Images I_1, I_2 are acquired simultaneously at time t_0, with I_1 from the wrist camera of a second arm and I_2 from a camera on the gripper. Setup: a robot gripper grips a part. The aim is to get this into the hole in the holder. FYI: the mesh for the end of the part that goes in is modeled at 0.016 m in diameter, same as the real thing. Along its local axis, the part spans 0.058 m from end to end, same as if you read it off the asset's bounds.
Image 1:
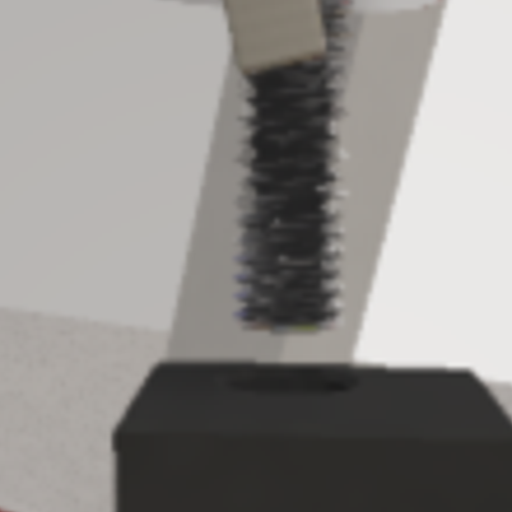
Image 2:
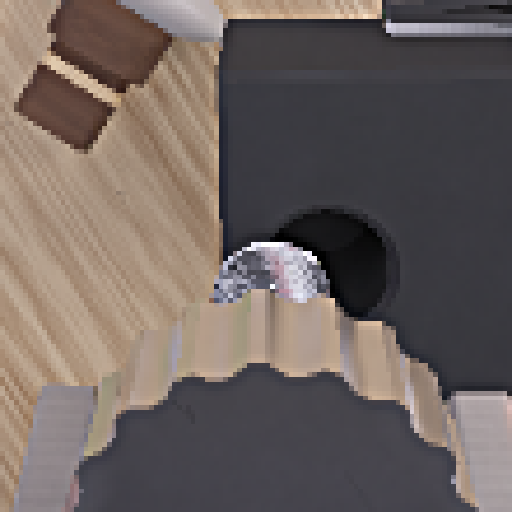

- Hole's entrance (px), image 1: (287, 379)
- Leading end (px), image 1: (287, 324)
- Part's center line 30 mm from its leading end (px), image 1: (292, 98)
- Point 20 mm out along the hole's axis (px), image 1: (290, 229)
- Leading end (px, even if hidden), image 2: (271, 293)
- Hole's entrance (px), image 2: (326, 273)
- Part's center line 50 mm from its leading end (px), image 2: (269, 503)
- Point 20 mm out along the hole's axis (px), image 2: (332, 337)
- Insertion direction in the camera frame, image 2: [0.07, -0.29, 0.95]
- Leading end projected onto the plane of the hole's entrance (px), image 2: (271, 274)
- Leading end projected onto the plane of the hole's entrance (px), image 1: (286, 369)

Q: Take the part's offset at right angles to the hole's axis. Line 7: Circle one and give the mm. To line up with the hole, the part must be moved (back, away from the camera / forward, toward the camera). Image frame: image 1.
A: Forward, toward the camera, 7.6 mm

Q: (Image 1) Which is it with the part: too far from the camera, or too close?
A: Too far from the camera, 7.6 mm.

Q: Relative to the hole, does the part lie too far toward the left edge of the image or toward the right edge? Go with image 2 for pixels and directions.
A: It lies too far toward the left edge.

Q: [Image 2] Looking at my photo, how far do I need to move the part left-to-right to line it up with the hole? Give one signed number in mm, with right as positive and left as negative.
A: +7.6 mm
